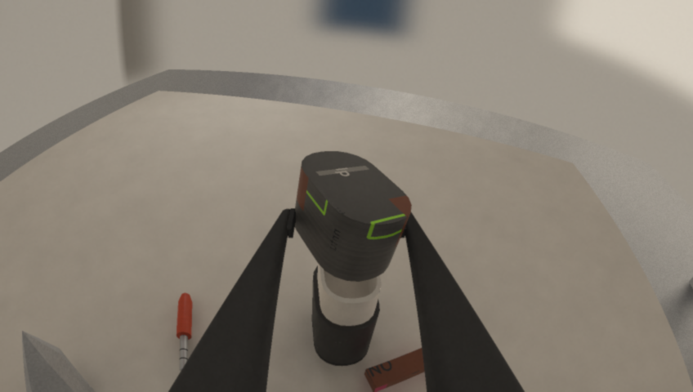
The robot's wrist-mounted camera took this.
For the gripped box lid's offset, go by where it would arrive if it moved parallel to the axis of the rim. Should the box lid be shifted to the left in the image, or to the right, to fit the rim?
It should be shifted to the right.
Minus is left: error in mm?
-6.7 mm
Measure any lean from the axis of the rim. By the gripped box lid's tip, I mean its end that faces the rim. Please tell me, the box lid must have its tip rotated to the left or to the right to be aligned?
To the right.
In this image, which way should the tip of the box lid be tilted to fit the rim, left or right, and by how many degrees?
Right, 6 degrees
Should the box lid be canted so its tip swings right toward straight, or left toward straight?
Right
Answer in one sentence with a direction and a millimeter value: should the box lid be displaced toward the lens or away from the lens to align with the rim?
It should be displaced 11.0 mm away from the lens.
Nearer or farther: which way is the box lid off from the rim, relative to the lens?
Nearer
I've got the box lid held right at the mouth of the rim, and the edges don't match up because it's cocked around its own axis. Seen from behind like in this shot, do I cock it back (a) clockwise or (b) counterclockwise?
a
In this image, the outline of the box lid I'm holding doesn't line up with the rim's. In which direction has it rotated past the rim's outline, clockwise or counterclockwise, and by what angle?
Counterclockwise, 24°.
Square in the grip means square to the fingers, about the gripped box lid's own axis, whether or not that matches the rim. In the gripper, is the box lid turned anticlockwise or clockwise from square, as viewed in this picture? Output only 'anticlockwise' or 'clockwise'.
anticlockwise
